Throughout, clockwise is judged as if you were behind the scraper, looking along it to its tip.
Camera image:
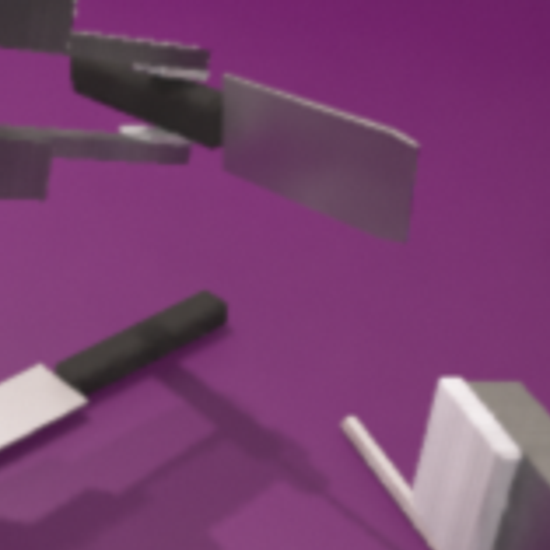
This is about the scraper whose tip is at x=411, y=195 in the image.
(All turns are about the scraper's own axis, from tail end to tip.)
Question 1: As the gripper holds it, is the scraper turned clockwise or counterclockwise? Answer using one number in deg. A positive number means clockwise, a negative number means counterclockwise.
20
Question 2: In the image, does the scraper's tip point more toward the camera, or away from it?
toward
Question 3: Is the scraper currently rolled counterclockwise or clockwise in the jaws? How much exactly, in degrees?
clockwise, 20°
